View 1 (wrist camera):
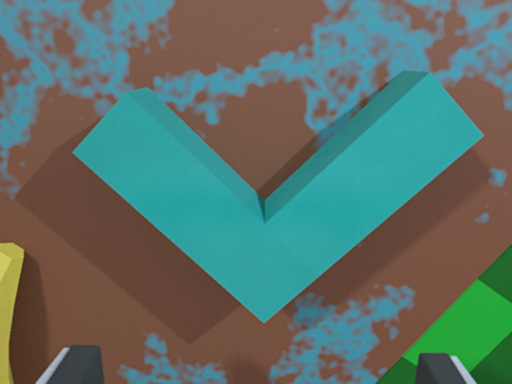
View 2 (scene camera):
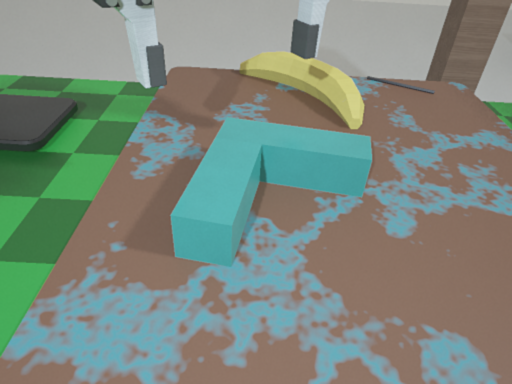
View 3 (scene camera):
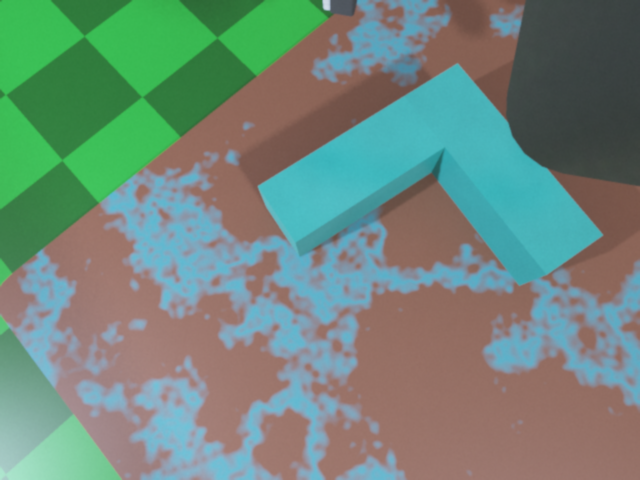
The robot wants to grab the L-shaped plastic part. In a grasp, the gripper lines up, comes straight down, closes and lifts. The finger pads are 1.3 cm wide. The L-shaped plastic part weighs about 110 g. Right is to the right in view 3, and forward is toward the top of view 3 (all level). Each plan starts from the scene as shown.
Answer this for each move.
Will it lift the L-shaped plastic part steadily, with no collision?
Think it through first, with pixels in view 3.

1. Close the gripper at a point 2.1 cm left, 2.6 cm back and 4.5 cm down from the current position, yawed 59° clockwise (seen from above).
Open fingertips: (373, 57) and (450, 241)
Their height above the table: 1.7 cm
Way in: clear.
The fingers overlap it by 1.0 cm from their tips.
Width at the pads: 3.2 cm
Once gripped, the pads press on it about 10° from head-on.
Weight: about 110 g
Center of mass: (427, 176), 2.1 cm horizontally from the middle of where it's gripped
The pads can hold that.
Answer: Yes

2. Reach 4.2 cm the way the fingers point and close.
Open fingertips: (352, 68) and (561, 105)
Their height above the table: 2.0 cm
Way in: clear.
The fingers overlap it by 0.7 cm from their tips.
They meet a corner or a slope.
That's too steep for friction to hold.
Answer: No

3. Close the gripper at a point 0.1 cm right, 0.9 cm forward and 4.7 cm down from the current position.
Open fingertips: (354, 59) and (555, 94)
Their height above the table: 1.5 cm
Way in: clear.
The fingers overlap it by 1.2 cm from their tips.
They only catch its edge, so the first finger pushes it aside.
Answer: No

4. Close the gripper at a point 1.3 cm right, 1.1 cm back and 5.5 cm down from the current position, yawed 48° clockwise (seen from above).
Open fingertips: (423, 48) and (539, 204)
Their height above the table: 0.7 cm
Way in: a finger hits the L-shaped plastic part at (563, 188).
Answer: No

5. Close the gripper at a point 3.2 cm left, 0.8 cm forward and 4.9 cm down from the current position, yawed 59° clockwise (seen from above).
Open fingertips: (346, 1) and (417, 168)
Their height above the table: 1.3 cm
Way in: a finger hits the L-shaped plastic part at (408, 161).
Answer: No
